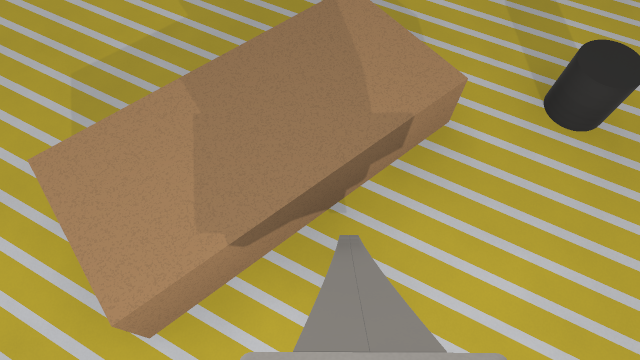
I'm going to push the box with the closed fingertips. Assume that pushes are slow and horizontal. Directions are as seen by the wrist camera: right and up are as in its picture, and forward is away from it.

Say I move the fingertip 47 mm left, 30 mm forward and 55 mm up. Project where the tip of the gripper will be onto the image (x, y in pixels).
(255, 130)

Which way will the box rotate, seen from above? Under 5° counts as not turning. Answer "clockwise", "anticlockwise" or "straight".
straight

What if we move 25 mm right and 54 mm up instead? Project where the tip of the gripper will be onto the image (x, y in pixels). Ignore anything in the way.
(402, 123)

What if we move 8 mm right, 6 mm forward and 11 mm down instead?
(364, 263)

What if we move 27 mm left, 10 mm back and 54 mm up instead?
(288, 121)
